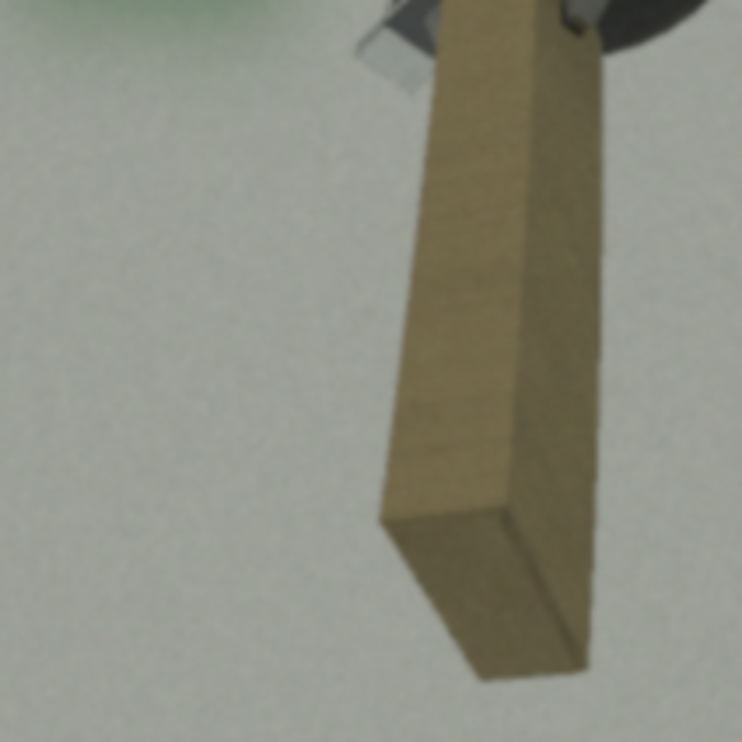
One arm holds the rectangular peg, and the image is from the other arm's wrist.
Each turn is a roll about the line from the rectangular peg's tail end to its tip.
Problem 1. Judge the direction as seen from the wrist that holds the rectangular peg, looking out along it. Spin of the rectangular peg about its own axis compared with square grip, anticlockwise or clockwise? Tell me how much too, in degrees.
Anticlockwise, 32°
